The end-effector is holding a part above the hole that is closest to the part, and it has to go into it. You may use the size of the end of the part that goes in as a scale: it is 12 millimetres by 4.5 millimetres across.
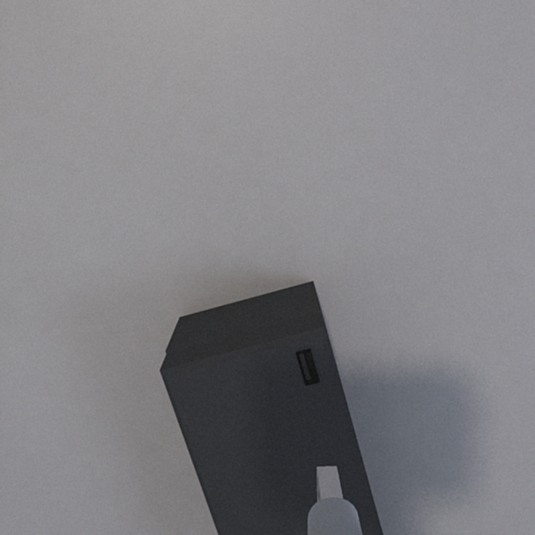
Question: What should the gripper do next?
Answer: Turn the part 14 degrees counterclockwise, as seen from its back end. Then guide it straight in.
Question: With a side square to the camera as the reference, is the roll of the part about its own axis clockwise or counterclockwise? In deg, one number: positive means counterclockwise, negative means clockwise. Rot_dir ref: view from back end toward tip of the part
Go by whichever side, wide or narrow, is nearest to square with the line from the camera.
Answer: -7
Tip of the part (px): (327, 489)
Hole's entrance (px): (307, 367)
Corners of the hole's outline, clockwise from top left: (295, 351), (310, 347), (320, 382), (305, 386)
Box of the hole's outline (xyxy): [295, 347, 320, 386]
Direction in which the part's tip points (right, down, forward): [0.00, -0.22, 0.97]
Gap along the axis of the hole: 62.9 mm
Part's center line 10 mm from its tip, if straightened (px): (331, 520)
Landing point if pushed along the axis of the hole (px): (307, 368)
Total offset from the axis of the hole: 0.4 mm
